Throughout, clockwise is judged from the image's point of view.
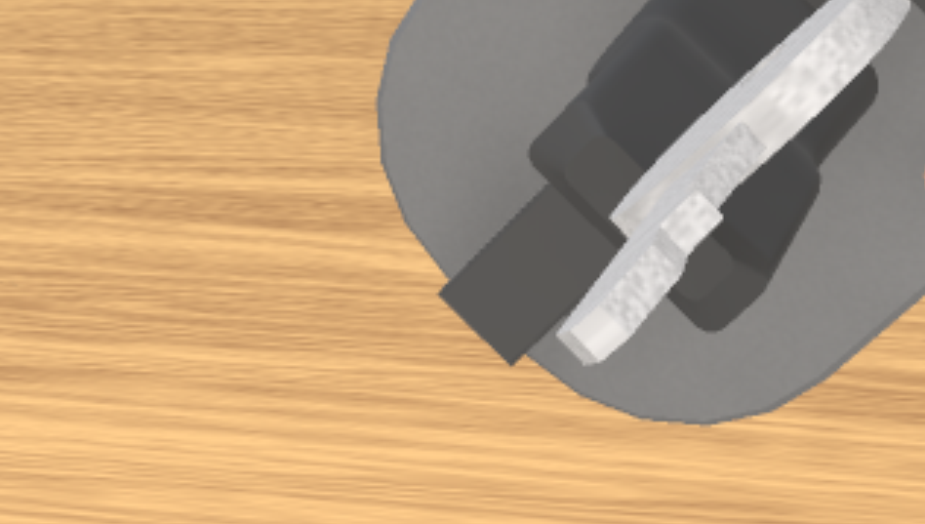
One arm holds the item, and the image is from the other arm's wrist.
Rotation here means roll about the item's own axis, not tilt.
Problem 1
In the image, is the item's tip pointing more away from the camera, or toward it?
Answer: toward
